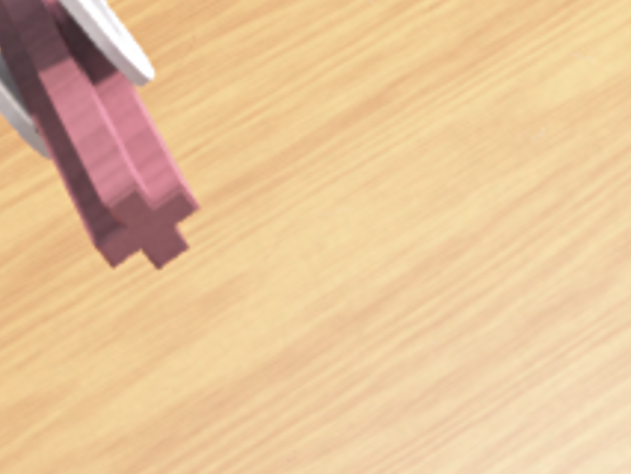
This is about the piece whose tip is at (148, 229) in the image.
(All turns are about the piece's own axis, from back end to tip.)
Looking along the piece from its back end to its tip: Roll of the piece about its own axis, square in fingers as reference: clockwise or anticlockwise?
anticlockwise
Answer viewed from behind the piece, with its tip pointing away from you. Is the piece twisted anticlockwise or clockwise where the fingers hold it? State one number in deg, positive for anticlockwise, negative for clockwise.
4.8
